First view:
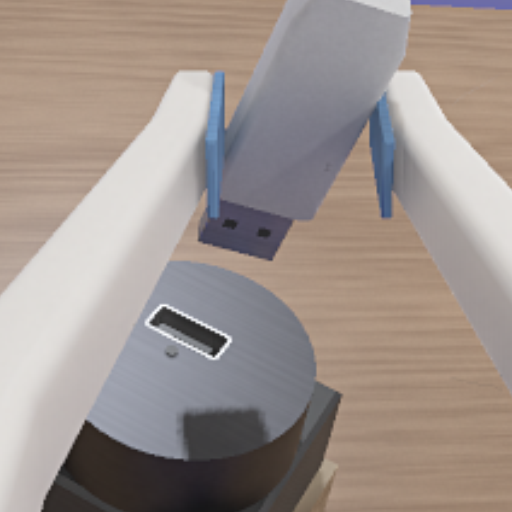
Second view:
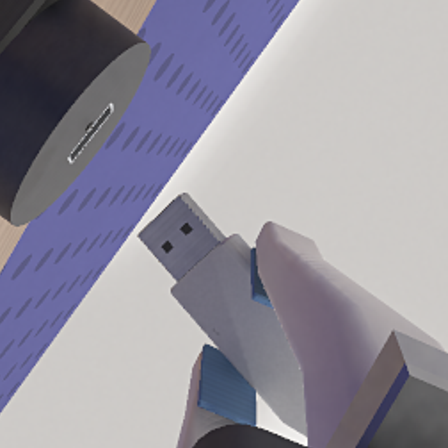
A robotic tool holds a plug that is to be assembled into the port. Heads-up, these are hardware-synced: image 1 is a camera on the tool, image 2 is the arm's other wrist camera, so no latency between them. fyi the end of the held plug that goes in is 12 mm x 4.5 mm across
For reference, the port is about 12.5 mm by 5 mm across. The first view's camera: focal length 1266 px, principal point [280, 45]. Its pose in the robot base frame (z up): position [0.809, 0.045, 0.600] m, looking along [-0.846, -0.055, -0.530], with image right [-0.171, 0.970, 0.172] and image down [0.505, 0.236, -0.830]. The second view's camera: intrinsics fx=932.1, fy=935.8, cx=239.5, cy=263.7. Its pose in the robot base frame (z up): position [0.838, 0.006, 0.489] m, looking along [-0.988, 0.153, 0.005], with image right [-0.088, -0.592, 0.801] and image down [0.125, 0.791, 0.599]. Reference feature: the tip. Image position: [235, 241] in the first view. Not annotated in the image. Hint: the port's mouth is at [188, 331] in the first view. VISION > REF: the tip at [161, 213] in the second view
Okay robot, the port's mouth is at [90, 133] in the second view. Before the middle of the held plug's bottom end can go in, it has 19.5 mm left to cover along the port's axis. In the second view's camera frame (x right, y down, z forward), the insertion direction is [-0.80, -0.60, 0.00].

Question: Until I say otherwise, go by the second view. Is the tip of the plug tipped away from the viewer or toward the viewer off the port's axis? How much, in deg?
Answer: 2° away
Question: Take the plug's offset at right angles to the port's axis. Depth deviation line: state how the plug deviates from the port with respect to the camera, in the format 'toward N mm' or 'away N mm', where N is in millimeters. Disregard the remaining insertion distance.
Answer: away 1.9 mm
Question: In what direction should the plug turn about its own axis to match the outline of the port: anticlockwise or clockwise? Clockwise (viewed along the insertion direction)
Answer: clockwise
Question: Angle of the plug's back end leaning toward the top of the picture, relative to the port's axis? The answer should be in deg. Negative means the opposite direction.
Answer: -12
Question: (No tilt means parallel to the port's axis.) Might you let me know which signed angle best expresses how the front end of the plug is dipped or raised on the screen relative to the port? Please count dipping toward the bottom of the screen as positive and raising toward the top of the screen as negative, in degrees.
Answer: -12°
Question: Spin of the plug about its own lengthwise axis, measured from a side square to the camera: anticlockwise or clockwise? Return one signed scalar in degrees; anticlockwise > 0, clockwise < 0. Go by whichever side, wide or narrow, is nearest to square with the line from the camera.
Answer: 21
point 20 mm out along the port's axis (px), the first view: [205, 237]
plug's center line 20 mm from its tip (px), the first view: [281, 152]
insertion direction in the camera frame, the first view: [-0.17, 0.83, 0.53]
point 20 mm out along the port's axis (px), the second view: [175, 197]
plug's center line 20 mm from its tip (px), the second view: [230, 292]
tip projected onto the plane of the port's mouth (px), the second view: [79, 152]
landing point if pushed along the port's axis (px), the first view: [216, 332]
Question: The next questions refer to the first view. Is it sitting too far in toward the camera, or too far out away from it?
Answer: Too far out away from it
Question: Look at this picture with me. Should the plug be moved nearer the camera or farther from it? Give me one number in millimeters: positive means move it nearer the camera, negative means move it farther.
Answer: +0.9 mm
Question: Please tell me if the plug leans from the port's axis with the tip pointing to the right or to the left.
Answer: left
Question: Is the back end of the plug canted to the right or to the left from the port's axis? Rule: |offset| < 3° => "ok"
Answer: right
